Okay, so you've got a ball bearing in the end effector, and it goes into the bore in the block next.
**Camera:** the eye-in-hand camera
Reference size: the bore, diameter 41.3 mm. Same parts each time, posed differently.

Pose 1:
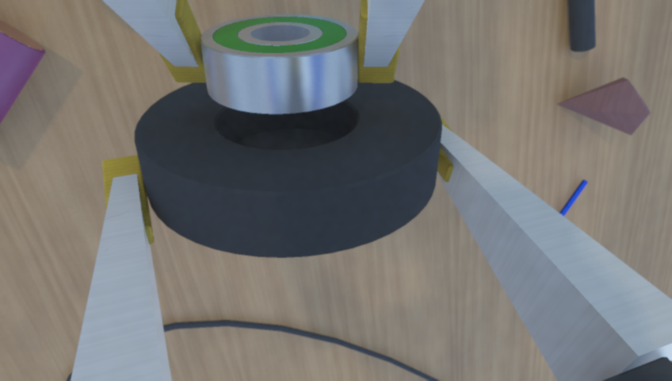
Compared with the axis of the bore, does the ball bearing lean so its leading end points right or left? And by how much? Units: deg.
0°

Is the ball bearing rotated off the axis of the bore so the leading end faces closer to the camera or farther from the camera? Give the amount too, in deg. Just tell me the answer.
0°

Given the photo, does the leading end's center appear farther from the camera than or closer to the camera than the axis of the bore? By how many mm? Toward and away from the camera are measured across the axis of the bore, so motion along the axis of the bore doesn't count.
closer, 5 mm

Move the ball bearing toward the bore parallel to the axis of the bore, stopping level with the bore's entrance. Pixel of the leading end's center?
(285, 123)

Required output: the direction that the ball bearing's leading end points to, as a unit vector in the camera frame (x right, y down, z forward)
[0.00, 0.85, 0.53]

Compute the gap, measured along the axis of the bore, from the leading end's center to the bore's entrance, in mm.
12 mm

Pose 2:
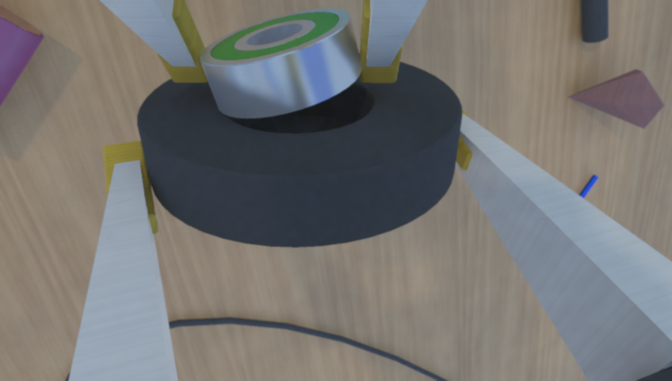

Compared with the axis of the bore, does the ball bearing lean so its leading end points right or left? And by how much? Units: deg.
right, 13°

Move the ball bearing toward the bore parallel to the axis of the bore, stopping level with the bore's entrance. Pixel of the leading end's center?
(290, 100)

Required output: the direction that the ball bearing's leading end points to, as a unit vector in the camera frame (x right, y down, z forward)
[0.23, 0.82, 0.52]

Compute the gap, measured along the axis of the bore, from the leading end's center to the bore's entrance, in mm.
5 mm

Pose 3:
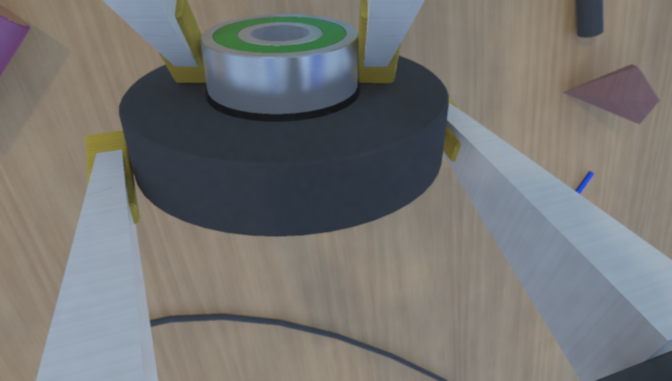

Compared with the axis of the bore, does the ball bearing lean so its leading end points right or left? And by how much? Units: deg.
0°

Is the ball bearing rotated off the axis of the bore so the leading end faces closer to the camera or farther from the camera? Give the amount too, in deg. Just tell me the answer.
0°

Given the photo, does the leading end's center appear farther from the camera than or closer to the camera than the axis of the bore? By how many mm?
0 mm

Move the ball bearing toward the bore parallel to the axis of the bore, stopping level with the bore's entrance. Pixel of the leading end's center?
(283, 89)

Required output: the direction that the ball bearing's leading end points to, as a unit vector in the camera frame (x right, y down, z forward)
[0.00, 0.85, 0.53]

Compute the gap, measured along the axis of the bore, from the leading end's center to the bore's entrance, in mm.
2 mm

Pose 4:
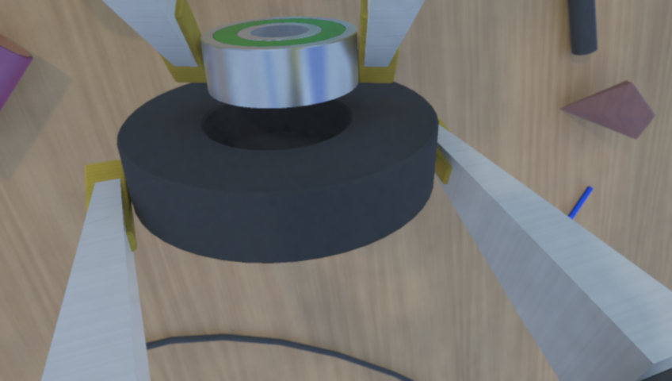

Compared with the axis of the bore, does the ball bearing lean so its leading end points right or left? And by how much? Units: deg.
right, 1°

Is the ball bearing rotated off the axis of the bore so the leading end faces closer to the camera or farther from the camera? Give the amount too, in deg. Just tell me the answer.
closer, 2°

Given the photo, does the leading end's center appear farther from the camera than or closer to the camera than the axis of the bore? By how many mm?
0 mm

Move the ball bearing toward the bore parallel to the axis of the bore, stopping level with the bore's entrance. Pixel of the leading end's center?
(286, 116)

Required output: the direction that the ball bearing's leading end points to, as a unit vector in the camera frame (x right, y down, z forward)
[0.03, 0.88, 0.48]

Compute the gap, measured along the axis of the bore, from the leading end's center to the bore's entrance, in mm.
10 mm

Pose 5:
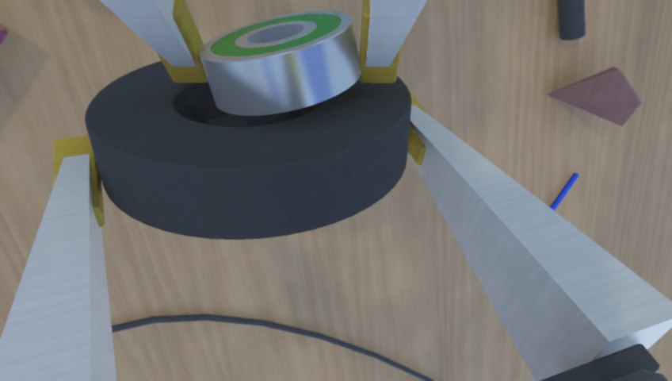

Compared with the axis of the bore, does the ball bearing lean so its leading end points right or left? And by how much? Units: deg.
right, 10°

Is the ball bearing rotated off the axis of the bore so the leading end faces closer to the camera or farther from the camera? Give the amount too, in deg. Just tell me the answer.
closer, 2°

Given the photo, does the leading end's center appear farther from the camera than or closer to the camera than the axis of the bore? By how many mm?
closer, 3 mm

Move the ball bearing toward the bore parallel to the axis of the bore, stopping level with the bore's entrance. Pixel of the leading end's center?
(288, 96)

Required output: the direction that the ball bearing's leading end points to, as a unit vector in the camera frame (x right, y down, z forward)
[0.18, 0.84, 0.52]

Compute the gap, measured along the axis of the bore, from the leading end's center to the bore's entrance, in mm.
4 mm

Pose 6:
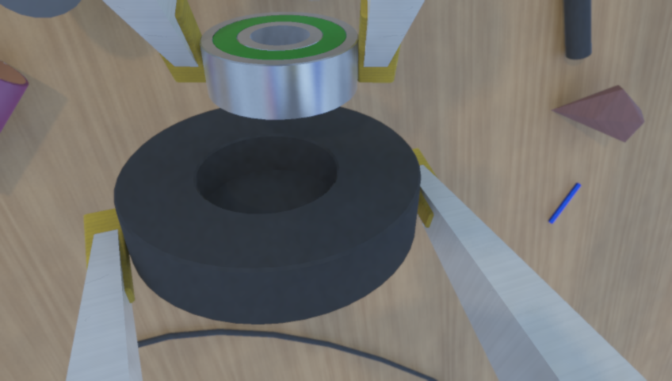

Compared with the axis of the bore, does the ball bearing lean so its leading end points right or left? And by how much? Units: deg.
0°

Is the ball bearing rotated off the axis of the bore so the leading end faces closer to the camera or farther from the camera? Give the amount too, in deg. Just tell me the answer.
0°

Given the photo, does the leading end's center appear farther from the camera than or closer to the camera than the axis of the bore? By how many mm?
farther, 4 mm

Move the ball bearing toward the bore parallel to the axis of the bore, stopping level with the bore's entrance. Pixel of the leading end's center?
(288, 160)

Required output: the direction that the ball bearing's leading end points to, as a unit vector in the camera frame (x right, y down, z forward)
[0.00, 0.81, 0.58]

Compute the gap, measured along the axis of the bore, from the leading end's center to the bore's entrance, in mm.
25 mm

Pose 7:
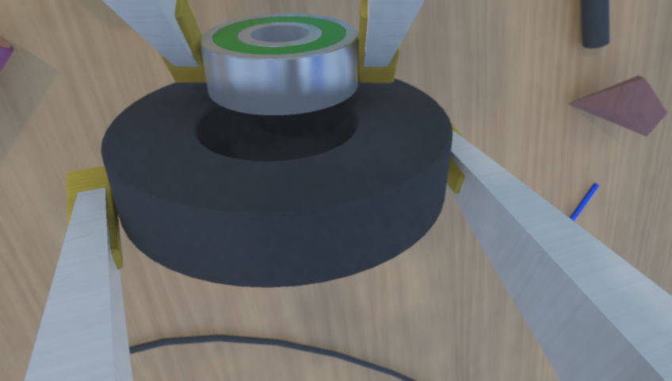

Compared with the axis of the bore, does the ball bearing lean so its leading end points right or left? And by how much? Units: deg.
right, 1°

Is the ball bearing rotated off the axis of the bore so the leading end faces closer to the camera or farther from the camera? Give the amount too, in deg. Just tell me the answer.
farther, 1°

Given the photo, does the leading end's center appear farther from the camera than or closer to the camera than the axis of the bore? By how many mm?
farther, 12 mm

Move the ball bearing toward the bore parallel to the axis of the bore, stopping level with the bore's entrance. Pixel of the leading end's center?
(285, 103)

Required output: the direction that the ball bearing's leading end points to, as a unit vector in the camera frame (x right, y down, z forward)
[0.01, 0.84, 0.54]

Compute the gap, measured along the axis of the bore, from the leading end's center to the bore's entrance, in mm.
6 mm

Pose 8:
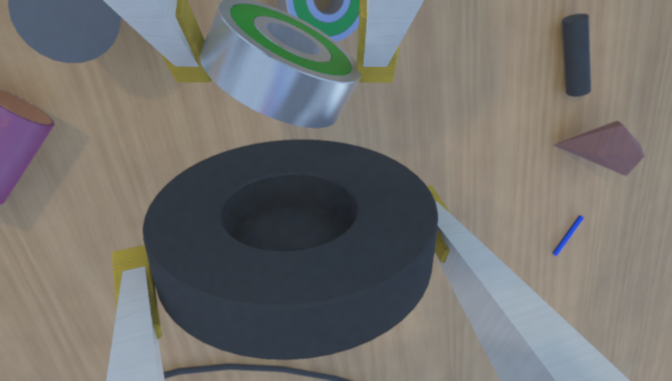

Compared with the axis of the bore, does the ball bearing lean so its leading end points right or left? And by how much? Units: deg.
left, 27°

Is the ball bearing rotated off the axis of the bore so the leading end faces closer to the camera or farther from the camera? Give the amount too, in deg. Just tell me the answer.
farther, 5°

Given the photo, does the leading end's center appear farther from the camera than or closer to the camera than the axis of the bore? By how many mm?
farther, 5 mm

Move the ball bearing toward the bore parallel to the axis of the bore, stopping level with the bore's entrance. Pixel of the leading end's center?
(281, 199)

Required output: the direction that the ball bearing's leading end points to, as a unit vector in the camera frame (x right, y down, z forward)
[-0.46, 0.75, 0.48]

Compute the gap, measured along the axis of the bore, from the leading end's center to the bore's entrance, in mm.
38 mm
